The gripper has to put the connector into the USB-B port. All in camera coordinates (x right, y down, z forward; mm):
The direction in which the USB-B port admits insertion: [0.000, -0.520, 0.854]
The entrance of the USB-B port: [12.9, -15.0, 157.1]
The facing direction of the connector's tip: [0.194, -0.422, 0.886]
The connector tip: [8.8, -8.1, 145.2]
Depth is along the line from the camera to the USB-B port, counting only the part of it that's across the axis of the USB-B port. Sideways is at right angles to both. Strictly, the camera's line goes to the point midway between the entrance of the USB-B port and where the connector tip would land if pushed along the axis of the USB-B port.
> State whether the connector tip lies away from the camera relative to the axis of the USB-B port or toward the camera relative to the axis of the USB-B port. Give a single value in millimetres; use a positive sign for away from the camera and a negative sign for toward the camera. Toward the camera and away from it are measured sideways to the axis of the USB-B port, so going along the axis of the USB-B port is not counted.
-1
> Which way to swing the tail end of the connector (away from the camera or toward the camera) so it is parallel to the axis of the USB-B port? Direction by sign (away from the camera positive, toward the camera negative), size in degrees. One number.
7.6
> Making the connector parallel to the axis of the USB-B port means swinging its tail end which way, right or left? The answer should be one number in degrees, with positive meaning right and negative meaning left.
10.1
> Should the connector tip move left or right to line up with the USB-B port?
Right
